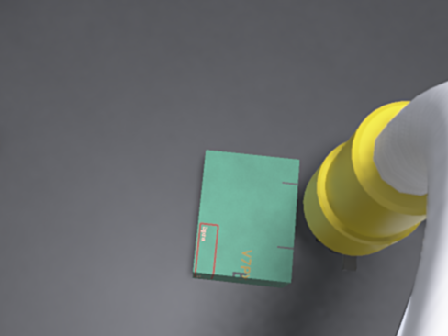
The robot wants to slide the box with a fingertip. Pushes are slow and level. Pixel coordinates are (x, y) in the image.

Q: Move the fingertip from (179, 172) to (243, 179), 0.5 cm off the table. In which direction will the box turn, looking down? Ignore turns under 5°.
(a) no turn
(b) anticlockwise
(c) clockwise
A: c
